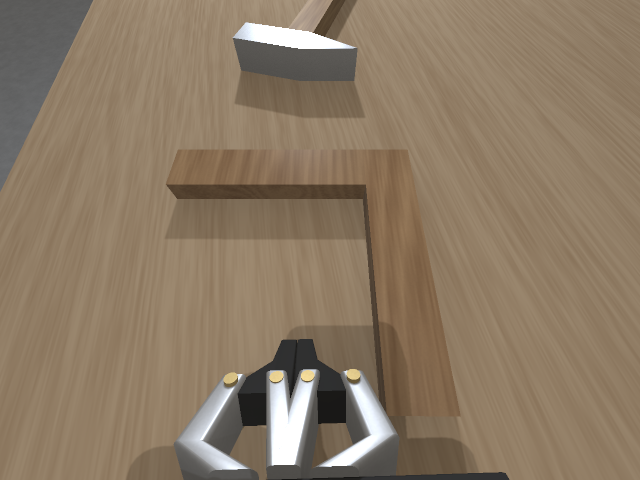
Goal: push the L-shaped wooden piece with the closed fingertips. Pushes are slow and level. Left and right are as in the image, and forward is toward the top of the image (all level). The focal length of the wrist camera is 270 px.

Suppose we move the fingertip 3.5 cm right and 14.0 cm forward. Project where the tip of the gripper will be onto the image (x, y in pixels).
(358, 124)

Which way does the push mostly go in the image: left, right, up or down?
up

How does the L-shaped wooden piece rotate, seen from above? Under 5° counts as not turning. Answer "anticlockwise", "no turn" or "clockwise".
no turn
